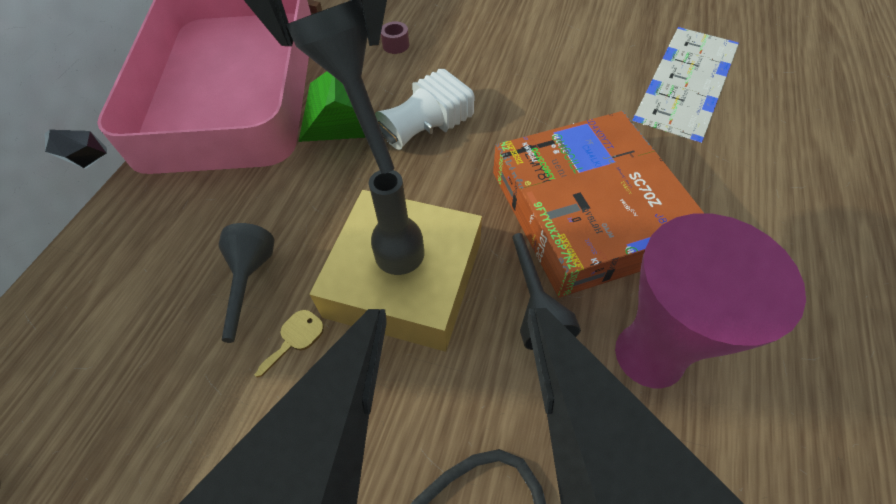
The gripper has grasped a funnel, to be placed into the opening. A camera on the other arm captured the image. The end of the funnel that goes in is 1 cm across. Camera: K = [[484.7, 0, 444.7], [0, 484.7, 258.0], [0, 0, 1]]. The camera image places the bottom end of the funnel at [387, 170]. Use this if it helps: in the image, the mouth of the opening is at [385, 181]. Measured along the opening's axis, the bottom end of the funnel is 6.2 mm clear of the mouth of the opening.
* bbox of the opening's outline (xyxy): [373, 172, 397, 190]
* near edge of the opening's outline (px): [387, 190]
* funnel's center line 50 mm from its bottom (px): [351, 79]
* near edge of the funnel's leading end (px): [387, 172]
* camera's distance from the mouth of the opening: 27.5 cm
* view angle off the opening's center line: 42 degrees
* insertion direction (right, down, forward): [0.03, 0.54, 0.84]
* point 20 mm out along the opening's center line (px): [380, 155]
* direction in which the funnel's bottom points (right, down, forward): [0.30, 0.81, 0.50]
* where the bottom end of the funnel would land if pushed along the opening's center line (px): [389, 177]
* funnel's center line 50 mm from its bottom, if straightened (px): [373, 95]
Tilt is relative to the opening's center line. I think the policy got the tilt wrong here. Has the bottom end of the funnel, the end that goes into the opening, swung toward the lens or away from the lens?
toward
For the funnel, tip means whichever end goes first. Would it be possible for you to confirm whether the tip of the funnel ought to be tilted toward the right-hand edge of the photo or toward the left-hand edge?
It ought to be tilted toward the left-hand edge.
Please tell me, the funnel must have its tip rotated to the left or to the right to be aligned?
To the left.
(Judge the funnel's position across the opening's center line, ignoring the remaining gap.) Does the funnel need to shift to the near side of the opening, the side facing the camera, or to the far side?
near
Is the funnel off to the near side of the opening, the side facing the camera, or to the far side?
far
